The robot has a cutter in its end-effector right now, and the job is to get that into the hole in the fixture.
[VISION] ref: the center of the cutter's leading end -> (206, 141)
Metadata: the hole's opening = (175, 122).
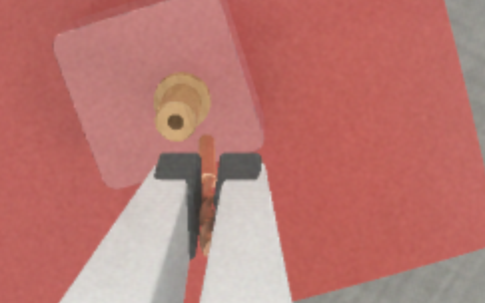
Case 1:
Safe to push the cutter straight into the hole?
Not yet. Tilt the cutter's tail end 4.3° left, pivoting on its leading end. Move the cutter 7 mm left and 2 mm closer to the camera. Then slide it straight in.
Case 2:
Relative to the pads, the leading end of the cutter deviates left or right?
left
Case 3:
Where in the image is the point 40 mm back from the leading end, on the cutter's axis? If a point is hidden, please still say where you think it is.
(209, 223)
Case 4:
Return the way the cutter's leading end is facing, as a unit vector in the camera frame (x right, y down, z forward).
[-0.08, -0.28, 0.96]
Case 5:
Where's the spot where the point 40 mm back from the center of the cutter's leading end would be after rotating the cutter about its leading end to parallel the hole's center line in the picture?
(190, 224)
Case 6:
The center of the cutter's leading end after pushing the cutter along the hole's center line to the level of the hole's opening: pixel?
(207, 139)
